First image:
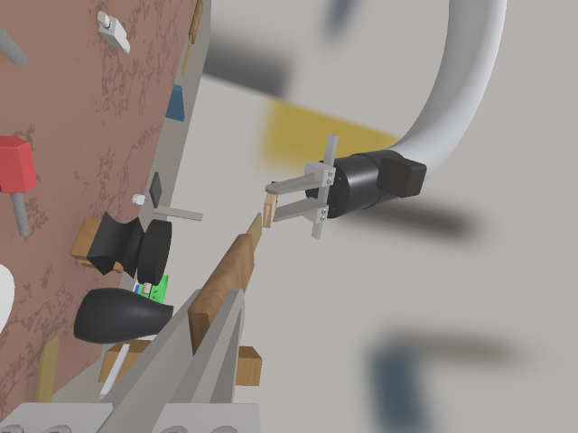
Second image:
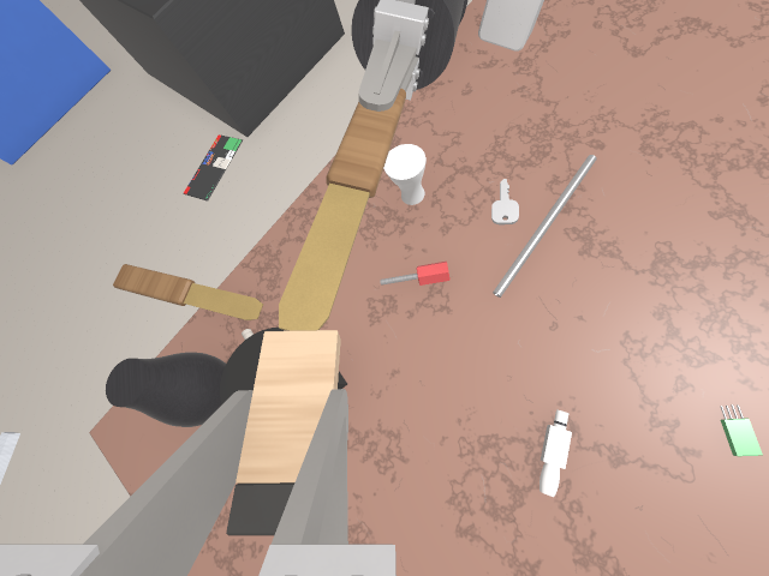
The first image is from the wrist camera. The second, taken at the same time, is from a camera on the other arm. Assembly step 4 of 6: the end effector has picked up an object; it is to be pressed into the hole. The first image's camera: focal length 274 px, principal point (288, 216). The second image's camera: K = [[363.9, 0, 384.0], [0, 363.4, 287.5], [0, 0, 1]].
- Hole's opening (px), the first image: (267, 215)
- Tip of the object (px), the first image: (261, 220)
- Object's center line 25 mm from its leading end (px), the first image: (257, 229)
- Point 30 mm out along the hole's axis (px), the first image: (262, 233)
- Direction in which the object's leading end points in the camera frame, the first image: [0.03, -0.24, 0.97]
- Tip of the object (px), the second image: (296, 332)
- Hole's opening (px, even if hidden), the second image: (303, 334)
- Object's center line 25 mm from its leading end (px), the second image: (318, 271)
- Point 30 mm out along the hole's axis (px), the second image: (313, 259)
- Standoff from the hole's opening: 3 mm
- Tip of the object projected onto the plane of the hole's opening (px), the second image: (294, 340)
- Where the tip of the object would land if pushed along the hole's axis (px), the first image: (261, 219)
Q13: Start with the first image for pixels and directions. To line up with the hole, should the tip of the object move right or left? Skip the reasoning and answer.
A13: Right
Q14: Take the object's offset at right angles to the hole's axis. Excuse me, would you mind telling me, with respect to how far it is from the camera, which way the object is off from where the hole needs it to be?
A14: Too far from the camera
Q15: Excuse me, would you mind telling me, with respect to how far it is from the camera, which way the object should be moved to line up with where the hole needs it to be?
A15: Nearer the camera
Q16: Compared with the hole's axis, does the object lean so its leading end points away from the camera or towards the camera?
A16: Away
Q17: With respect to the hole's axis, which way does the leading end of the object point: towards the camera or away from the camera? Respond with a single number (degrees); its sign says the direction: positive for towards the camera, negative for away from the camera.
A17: -12
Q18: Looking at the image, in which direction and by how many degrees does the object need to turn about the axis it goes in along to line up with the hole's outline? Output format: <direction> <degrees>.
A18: clockwise 8
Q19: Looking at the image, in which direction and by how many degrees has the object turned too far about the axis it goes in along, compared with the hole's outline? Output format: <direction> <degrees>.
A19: counterclockwise 8
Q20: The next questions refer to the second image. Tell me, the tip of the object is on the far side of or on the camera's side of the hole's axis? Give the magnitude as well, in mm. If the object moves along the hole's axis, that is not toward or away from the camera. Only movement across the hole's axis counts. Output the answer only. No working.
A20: 5 mm to the far side
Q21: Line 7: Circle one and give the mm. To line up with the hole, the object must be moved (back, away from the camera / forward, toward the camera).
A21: Forward, toward the camera, 5 mm
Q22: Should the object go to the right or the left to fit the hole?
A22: It should go to the right.
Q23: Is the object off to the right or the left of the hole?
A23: It's off to the left.
